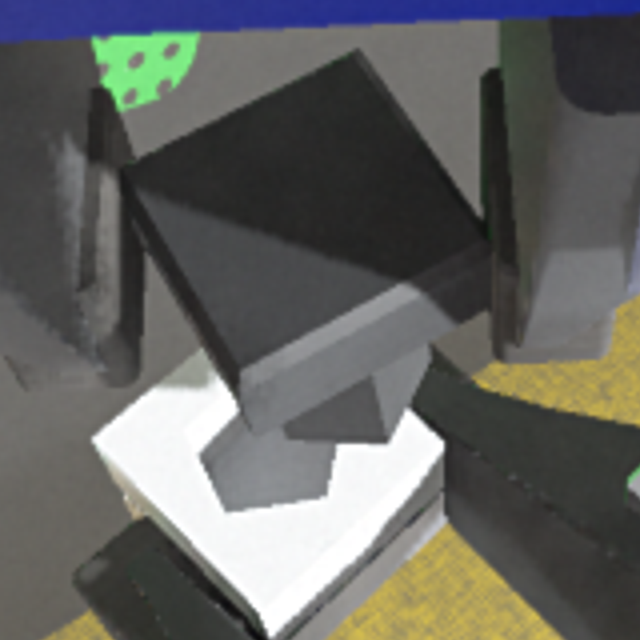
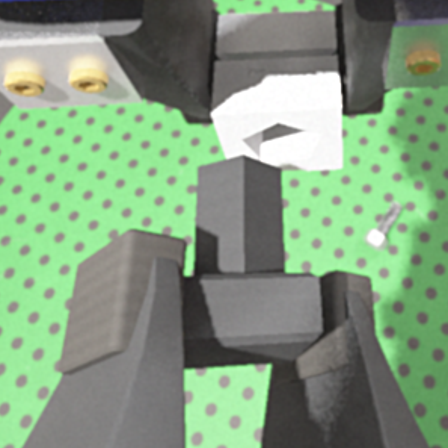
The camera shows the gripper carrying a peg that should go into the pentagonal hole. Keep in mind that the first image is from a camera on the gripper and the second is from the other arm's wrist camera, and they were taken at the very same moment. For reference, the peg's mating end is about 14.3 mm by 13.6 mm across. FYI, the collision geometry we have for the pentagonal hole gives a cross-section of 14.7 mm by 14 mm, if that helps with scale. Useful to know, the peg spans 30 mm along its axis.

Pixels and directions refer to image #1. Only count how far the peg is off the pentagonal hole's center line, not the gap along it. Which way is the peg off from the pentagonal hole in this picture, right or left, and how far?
Right, 7.8 mm
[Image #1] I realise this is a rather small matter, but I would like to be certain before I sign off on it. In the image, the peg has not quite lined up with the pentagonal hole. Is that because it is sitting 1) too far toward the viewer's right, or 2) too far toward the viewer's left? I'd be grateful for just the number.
1
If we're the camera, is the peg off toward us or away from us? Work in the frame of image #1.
away from us
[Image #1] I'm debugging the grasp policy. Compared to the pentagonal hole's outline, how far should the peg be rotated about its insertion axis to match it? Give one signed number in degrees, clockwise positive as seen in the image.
-14°
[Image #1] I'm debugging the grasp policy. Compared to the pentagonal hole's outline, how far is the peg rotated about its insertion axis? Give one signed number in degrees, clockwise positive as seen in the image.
14°
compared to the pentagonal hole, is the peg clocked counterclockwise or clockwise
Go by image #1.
clockwise
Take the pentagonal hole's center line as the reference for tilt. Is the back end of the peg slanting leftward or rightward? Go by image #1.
It slants leftward.
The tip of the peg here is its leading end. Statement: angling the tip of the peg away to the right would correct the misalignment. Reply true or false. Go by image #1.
false
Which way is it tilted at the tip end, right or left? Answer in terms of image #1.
right
